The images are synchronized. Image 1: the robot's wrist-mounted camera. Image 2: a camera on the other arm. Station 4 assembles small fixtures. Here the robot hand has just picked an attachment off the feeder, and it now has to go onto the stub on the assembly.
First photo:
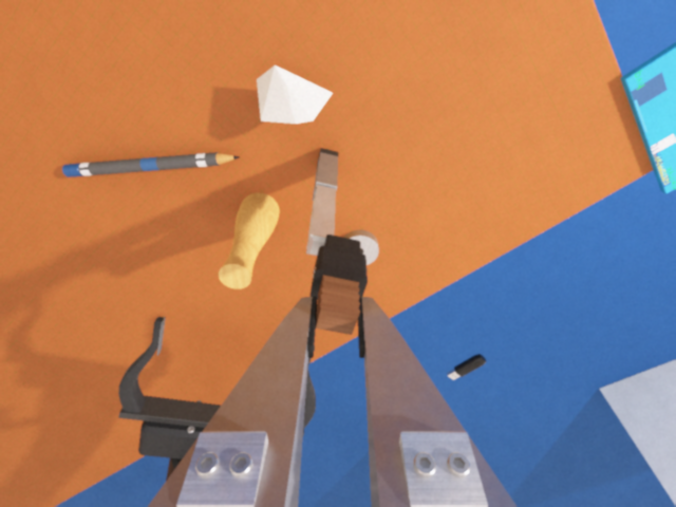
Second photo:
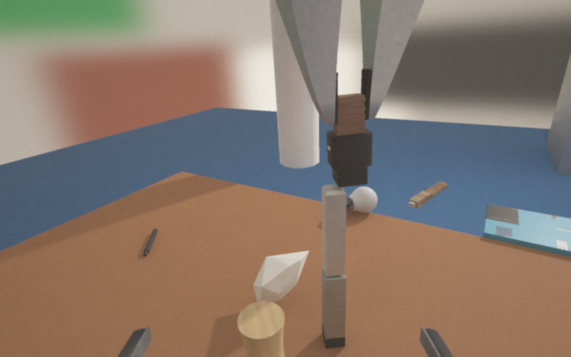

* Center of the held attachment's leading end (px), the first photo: (340, 251)
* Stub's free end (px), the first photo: (319, 248)
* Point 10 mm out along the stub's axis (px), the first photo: (318, 260)
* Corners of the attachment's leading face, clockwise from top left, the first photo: (326, 233), (361, 240), (352, 268), (319, 261)
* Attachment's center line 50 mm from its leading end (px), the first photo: (336, 321)
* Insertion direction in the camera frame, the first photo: [0.00, -0.55, 0.83]
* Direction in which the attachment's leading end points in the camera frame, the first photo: [0.02, -0.52, 0.85]
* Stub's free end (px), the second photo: (333, 187)
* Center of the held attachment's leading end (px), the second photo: (349, 180)
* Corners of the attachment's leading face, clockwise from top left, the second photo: (331, 177), (359, 174), (368, 184), (338, 187)
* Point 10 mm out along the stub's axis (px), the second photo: (333, 171)
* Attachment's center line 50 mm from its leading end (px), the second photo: (348, 96)
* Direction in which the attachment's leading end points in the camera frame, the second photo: [0.09, 0.93, 0.36]
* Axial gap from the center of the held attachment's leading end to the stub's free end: 2 mm
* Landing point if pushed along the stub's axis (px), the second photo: (349, 184)
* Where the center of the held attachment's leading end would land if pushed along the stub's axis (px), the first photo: (340, 248)

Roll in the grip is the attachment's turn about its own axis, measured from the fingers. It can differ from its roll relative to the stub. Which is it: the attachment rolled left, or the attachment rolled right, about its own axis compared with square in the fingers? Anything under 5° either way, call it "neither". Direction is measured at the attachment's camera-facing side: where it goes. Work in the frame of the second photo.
Left

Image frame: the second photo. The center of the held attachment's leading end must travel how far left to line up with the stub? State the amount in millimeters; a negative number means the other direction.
9

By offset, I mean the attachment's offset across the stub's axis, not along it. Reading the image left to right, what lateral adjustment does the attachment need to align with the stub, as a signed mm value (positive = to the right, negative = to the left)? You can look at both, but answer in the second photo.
-9 mm

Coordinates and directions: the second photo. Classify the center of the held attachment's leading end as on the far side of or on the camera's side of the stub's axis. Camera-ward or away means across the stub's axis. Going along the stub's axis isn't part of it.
Far side

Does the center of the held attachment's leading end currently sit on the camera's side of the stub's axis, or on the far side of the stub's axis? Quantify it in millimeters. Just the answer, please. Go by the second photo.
Far side, 5 mm

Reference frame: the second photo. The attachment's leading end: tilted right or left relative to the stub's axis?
Right

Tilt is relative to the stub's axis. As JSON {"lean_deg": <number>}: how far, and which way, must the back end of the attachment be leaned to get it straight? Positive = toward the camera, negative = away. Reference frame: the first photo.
{"lean_deg": -2}
